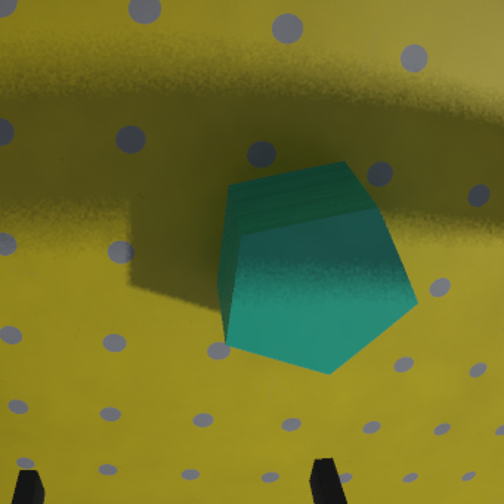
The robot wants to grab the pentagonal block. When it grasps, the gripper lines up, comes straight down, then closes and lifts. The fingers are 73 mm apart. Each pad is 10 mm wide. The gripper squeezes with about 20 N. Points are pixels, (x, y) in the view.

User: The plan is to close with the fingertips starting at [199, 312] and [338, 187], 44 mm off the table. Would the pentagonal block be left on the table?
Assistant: Yes.
